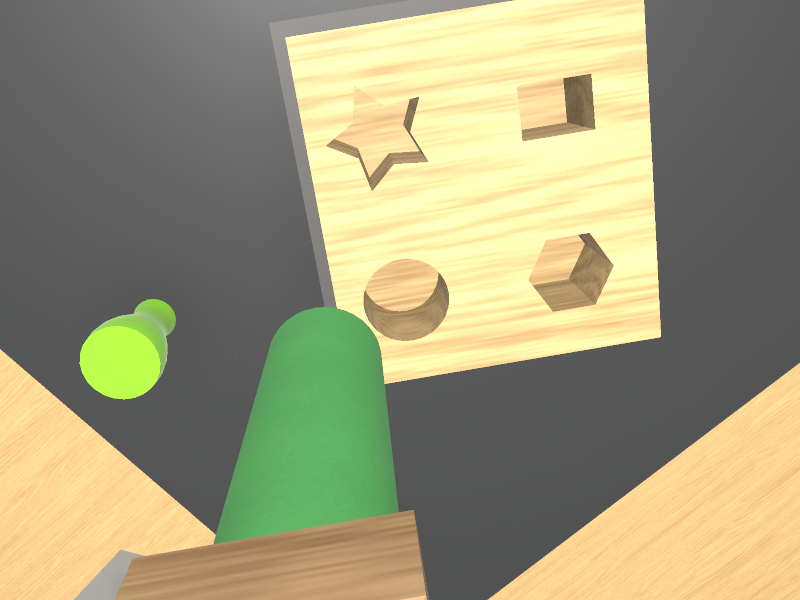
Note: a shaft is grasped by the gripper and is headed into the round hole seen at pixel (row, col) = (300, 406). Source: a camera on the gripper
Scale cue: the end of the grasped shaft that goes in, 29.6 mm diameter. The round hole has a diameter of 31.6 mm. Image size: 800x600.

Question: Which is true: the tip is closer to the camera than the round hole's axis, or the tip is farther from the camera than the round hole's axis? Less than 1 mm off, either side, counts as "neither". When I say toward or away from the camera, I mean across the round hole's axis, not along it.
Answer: Closer
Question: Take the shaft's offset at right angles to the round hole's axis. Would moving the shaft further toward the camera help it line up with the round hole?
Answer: No
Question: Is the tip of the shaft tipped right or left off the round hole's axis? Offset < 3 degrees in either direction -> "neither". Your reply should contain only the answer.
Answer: neither
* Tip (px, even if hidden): x=325, y=358
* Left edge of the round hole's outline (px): x=363, y=304
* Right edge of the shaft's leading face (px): x=373, y=353
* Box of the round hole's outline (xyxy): [363, 258, 449, 340]
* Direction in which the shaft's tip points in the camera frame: [-0.06, -0.30, 0.95]
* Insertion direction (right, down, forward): [-0.06, -0.30, 0.95]
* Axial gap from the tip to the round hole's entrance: 75.8 mm
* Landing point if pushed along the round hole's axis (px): x=332, y=280
